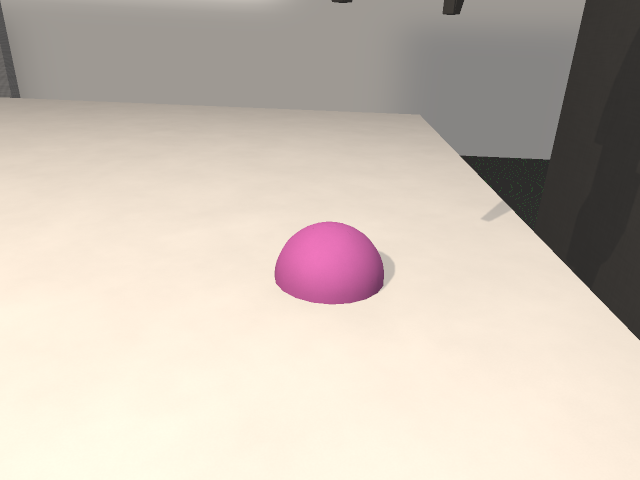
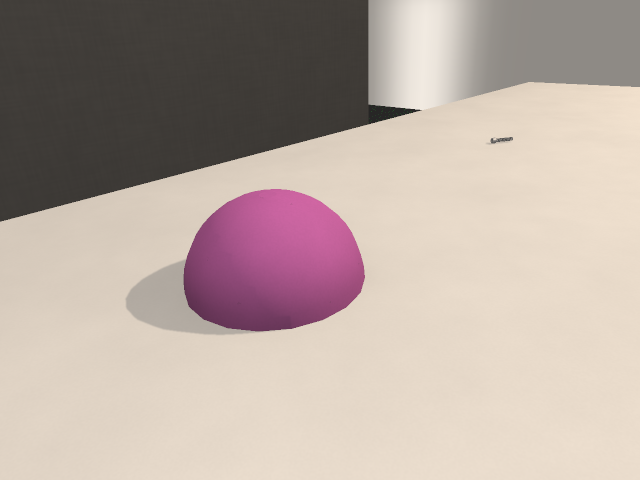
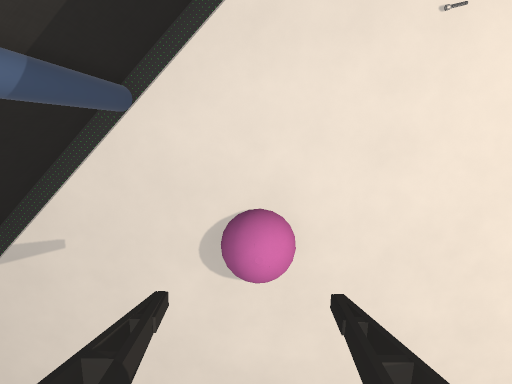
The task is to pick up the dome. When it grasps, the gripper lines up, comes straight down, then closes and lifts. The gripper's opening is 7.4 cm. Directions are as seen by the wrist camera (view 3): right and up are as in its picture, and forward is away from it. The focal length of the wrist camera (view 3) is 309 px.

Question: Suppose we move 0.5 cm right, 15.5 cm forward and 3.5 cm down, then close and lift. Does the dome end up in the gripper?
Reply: No

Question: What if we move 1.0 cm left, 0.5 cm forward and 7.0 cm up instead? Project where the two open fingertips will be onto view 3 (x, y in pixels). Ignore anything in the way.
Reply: [149, 145] and [305, 149]

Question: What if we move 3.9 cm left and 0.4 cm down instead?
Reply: [83, 306] and [245, 309]
